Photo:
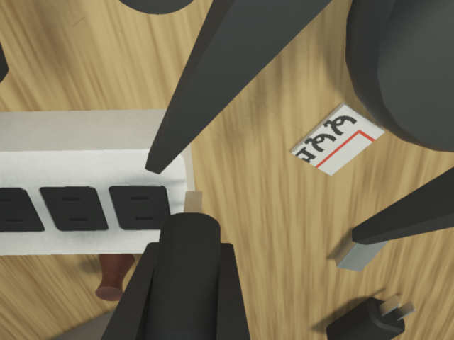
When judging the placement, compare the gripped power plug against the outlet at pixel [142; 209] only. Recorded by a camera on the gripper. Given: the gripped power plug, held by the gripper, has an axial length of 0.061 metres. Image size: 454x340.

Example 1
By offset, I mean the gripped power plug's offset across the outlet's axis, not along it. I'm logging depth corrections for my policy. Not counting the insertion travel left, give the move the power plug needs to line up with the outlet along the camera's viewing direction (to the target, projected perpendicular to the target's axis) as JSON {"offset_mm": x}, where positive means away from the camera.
{"offset_mm": 16.3}

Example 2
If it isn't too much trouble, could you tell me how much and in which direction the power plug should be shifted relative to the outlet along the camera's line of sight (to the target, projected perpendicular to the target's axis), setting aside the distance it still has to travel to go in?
16.3 mm away from the camera

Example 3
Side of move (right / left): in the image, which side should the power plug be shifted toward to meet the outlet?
Left

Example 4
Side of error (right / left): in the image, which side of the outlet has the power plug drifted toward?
Right

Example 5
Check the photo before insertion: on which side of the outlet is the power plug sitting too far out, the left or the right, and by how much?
The right, 20.5 mm
